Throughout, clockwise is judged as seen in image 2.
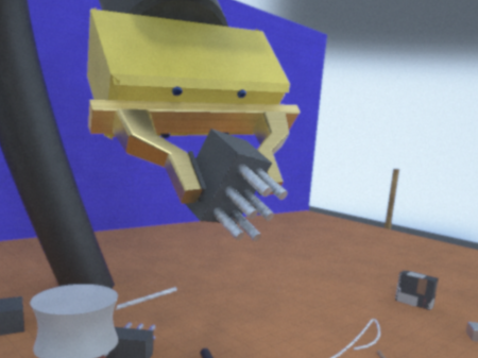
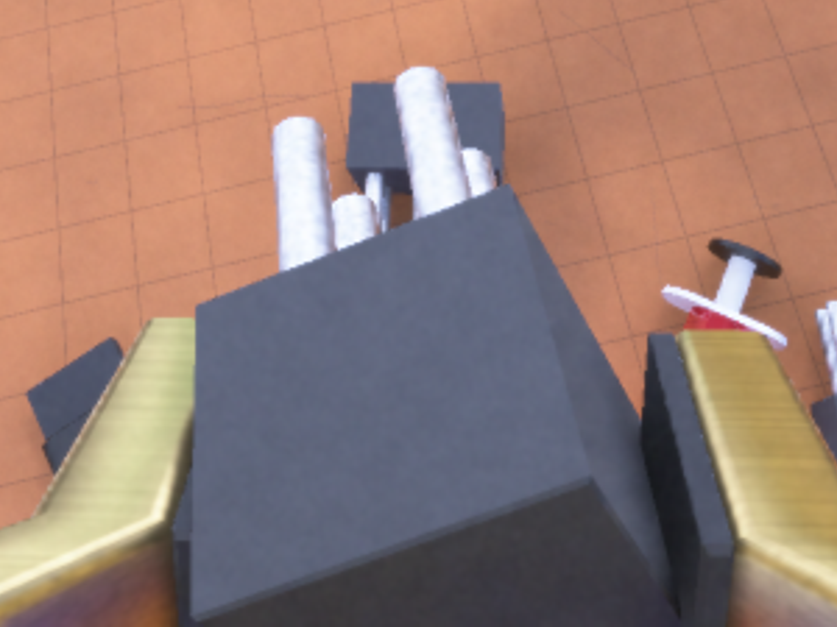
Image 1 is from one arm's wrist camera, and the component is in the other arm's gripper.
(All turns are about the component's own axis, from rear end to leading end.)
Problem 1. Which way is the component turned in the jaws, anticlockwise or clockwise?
Anticlockwise
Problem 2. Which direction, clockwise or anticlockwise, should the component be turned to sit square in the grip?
Clockwise
